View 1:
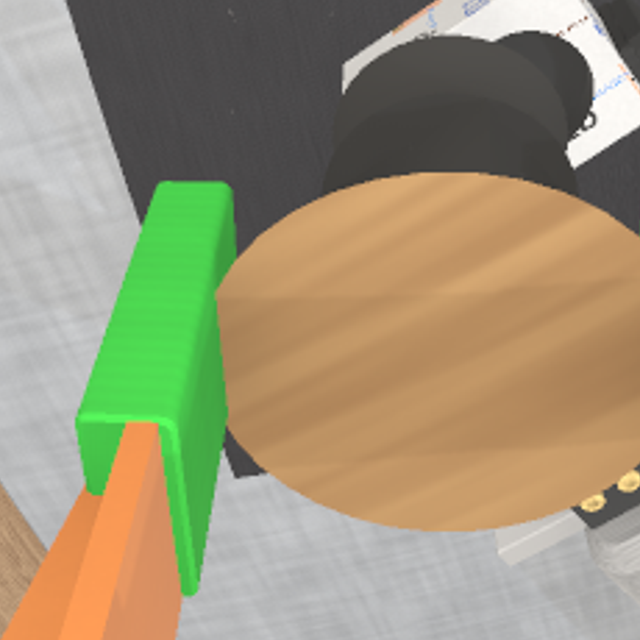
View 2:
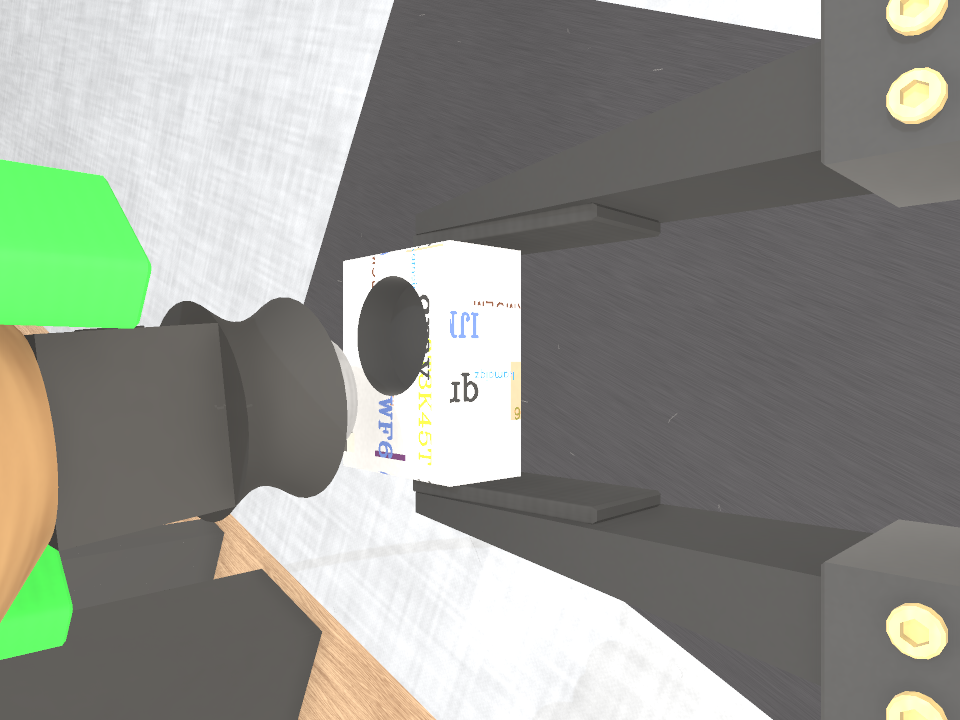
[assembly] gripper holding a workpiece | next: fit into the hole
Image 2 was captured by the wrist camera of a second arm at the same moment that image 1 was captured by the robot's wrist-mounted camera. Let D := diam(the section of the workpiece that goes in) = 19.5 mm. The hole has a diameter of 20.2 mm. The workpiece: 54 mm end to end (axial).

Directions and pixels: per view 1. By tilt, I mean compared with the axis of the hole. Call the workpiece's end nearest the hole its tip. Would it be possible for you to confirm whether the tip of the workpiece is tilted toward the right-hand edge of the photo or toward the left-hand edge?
It is tilted toward the right-hand edge.

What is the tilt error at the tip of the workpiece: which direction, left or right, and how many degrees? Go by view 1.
Right, 4°

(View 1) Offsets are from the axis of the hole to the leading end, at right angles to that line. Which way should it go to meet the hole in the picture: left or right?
Right

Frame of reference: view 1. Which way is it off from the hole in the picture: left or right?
Left

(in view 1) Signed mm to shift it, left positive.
-11.7 mm

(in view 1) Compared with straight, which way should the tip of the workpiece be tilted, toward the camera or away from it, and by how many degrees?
Away from the camera, 5°

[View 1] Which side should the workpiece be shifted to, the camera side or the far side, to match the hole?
The far side, 2.8 mm.

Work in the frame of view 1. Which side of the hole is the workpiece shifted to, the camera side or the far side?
The camera side, 2.8 mm.
